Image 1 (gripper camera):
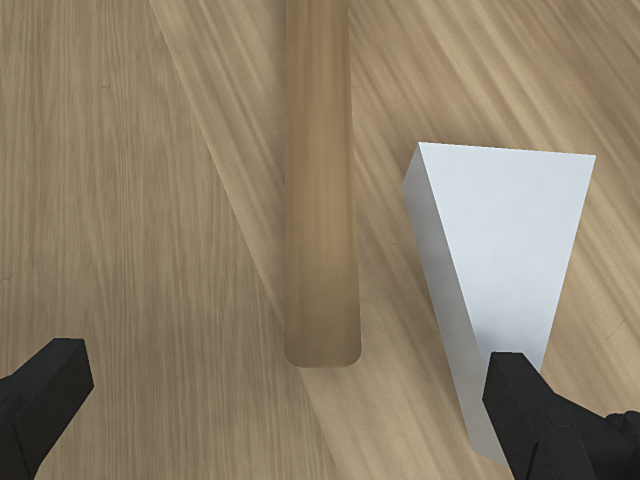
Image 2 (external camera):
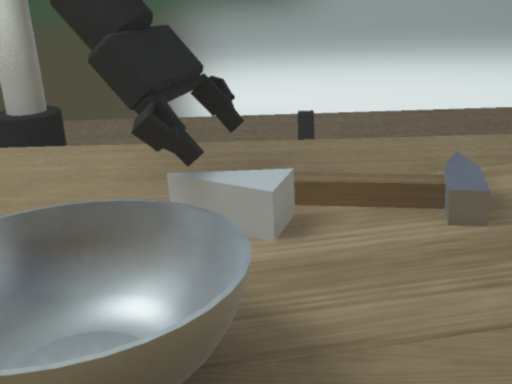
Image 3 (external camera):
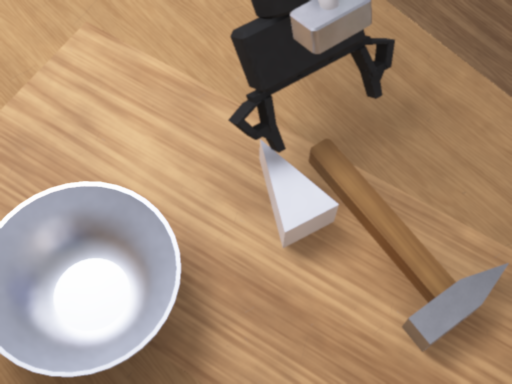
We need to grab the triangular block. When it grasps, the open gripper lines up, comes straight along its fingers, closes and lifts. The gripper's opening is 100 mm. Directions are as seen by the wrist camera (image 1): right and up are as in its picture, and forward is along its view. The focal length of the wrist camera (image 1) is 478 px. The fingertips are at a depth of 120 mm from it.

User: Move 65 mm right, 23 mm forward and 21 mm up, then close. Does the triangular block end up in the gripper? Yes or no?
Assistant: Yes
